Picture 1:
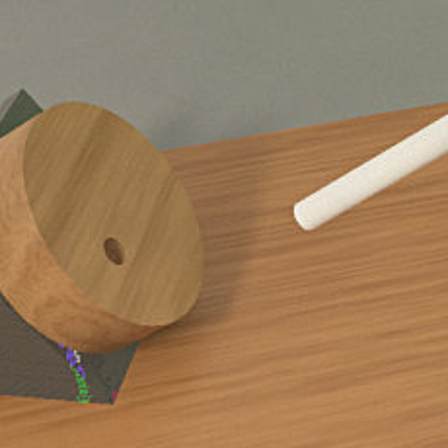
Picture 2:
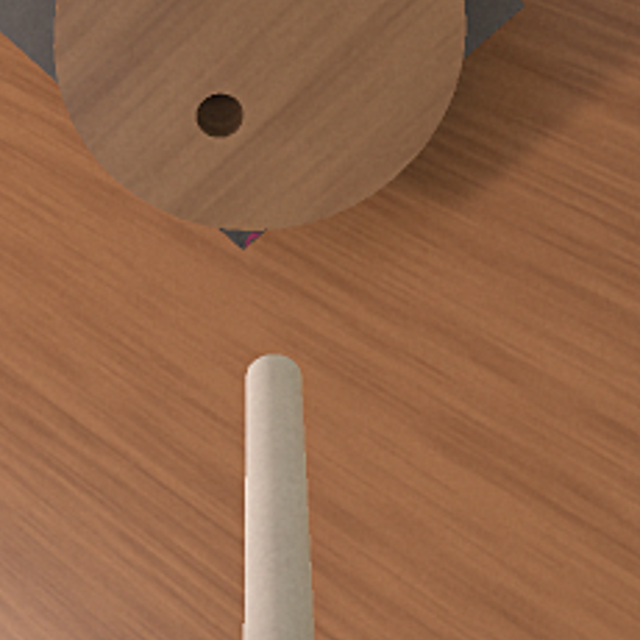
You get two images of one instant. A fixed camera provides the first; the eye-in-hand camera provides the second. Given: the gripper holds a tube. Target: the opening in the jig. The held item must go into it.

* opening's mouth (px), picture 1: (114, 251)
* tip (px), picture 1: (304, 216)
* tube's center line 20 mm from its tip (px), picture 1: (370, 178)
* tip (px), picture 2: (274, 377)
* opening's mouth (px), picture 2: (219, 116)
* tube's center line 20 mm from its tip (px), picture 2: (275, 471)
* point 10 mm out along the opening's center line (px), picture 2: (223, 143)
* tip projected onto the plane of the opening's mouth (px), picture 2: (244, 196)
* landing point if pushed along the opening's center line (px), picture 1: (141, 303)
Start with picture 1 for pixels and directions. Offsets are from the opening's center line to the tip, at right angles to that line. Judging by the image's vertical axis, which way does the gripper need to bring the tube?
Up
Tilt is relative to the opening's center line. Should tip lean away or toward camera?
toward
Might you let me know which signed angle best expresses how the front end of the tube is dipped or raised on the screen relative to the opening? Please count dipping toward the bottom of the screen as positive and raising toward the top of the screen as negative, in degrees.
+2°
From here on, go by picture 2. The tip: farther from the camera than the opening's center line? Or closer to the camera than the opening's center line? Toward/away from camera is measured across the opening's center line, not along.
farther
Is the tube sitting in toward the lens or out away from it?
out
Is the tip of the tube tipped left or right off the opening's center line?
right
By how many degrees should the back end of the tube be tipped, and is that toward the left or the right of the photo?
4°, toward the right.
